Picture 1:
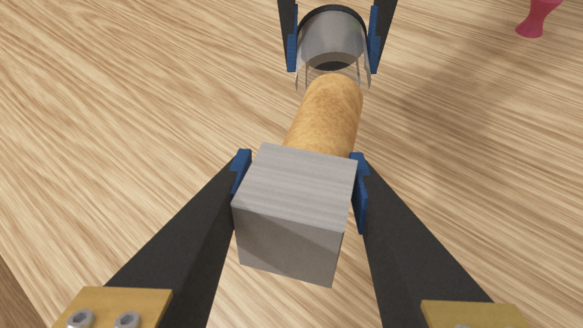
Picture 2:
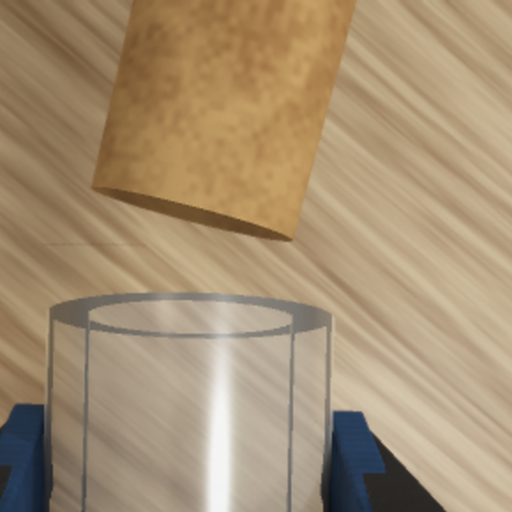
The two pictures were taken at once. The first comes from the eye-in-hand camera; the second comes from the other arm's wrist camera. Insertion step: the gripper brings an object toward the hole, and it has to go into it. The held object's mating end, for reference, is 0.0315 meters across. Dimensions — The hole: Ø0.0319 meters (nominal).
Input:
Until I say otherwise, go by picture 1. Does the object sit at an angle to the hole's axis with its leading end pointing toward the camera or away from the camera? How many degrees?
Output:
13° away
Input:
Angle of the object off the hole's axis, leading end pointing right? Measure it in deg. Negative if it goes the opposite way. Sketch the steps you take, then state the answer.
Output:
Leading end at [334, 99]
50 mm back along its center line: [314, 158]
If it were straight, that would be at [337, 175]
The difference has a component of 21.7 px left
At about 2.22 px/mm, that's 21.7 / 2.22 = 9.8 mm
Its back end leans asin(9.8 / 50) = 11° that way, so its leading end points right
=> 11
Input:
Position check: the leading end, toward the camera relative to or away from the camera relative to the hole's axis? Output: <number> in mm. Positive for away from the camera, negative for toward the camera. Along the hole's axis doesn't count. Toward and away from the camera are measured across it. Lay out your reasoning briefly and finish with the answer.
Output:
Picture 1: leading end at [334, 99], hole at [332, 83]
Picture 2: leading end at [192, 215], hole at [190, 318]
Let g be the gap along the axis, d the offset away from picture 1's camera, and s the offset to the right in picture 1
s ≈ 0.3 mm
In picture 1 it looks 8.5 mm out along the axis: 0.66 g + 0.75 d = 8.5
In picture 2 it looks 15.6 mm out along the axis: 0.99 g - 0.16 d + 0.02 s = 15.6
Solving: g = 15.4 mm, d = -2.2 mm
=> -2.2
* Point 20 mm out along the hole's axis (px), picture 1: [333, 108]
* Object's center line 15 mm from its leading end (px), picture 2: [217, 114]
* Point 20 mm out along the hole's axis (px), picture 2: [193, 189]
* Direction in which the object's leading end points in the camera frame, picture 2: [-0.24, 0.96, 0.17]
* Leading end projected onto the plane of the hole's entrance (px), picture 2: [190, 316]
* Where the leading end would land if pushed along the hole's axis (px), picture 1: [333, 80]
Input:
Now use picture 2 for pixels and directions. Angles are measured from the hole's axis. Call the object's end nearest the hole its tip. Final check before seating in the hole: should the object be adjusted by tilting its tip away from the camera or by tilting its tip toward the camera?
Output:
It should be adjusted by tilting its tip 11° toward the camera.
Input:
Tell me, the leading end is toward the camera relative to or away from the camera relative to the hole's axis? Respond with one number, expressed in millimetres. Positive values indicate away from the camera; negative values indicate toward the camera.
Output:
-2.2
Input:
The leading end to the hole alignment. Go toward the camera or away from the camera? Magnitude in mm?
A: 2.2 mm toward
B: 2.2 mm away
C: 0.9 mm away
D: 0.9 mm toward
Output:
B
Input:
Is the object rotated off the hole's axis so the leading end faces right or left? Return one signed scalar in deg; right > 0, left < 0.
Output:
-13
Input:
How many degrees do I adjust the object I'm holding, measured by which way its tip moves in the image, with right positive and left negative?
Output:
13°
